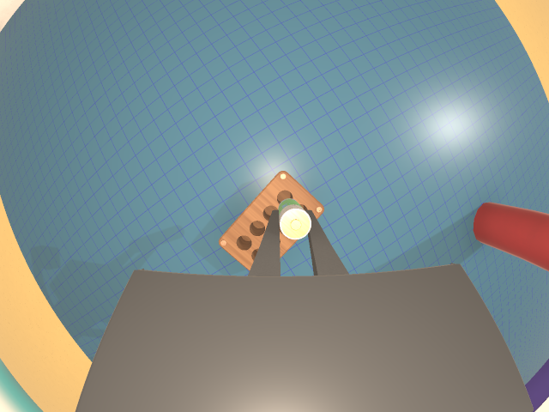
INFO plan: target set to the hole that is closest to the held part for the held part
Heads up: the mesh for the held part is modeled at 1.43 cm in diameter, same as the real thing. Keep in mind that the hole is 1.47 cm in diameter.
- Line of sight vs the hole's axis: 5.7°
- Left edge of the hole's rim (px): (276, 198)
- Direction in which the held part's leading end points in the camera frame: [0.00, -0.12, 0.99]
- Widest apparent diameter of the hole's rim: 16 px
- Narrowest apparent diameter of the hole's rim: 16 px
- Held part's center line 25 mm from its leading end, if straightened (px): (291, 215)

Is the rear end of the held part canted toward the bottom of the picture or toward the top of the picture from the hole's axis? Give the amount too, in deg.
0.0°
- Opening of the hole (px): (284, 198)
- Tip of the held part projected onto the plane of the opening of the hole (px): (284, 199)

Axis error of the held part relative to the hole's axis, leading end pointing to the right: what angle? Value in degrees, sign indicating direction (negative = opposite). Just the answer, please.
0.0

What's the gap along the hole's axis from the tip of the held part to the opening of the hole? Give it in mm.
Hard to tell when looking along the axis: probably 60 to 84 mm. A look from the side would help.
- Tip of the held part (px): (289, 209)
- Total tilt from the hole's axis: 0.0°
